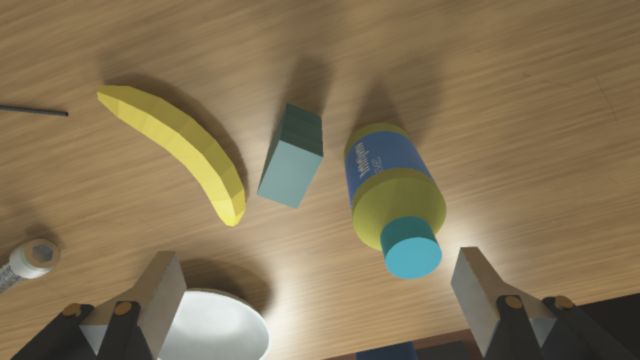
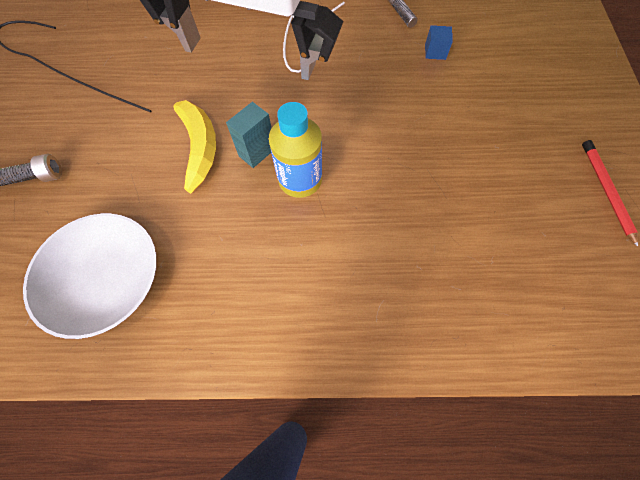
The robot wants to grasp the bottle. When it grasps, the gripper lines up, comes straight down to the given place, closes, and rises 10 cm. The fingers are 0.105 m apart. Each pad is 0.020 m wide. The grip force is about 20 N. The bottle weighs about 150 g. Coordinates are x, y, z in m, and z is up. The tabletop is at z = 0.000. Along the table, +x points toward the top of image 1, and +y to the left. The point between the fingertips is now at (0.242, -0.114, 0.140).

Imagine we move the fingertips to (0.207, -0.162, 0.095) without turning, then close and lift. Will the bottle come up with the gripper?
Yes

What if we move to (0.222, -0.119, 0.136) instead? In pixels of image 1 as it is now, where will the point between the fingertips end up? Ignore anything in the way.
(330, 293)

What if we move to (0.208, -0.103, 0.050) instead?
(301, 204)

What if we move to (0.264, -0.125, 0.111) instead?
(344, 178)

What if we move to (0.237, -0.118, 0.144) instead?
(329, 284)

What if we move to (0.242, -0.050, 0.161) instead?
(124, 317)

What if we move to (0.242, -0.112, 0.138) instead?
(312, 263)

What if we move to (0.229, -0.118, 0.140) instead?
(329, 290)

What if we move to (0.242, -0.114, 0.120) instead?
(318, 234)
